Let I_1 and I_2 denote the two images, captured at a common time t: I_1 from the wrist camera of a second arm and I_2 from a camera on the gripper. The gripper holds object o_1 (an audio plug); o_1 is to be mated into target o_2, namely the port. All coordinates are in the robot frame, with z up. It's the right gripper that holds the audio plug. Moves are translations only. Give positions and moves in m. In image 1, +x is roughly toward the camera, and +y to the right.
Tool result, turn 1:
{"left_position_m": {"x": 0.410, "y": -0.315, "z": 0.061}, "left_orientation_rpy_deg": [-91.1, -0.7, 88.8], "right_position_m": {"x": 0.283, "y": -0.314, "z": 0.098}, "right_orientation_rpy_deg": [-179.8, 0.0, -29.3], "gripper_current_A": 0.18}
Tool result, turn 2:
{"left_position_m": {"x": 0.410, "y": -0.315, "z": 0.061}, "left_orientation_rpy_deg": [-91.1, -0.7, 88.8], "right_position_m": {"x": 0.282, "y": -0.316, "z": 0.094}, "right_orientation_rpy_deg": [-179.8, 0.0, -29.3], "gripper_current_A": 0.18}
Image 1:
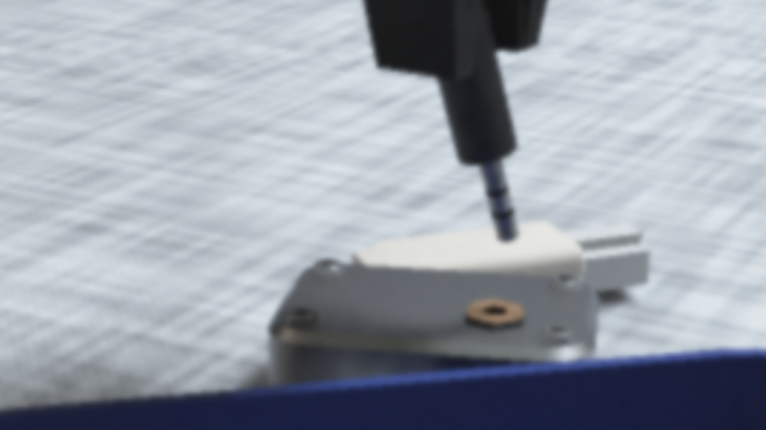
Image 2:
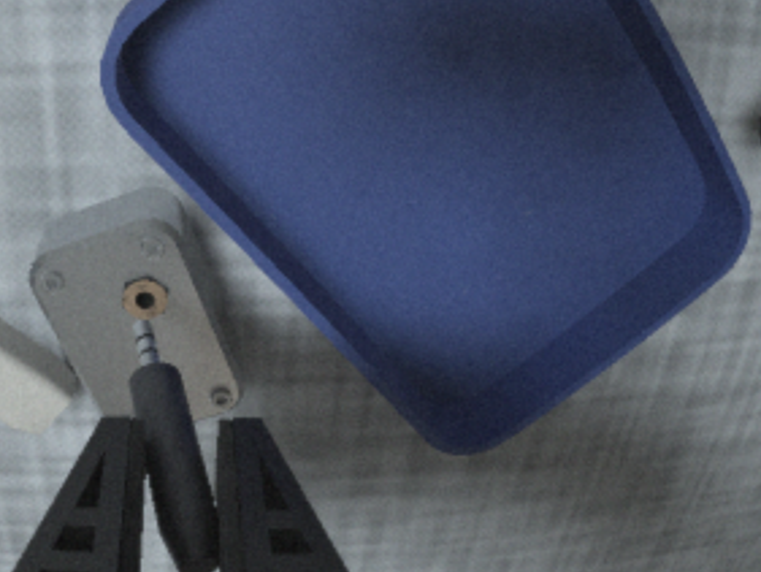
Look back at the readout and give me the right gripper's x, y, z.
{"x": 0.282, "y": -0.316, "z": 0.094}
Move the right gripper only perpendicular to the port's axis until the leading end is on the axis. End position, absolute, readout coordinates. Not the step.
{"x": 0.281, "y": -0.318, "z": 0.094}
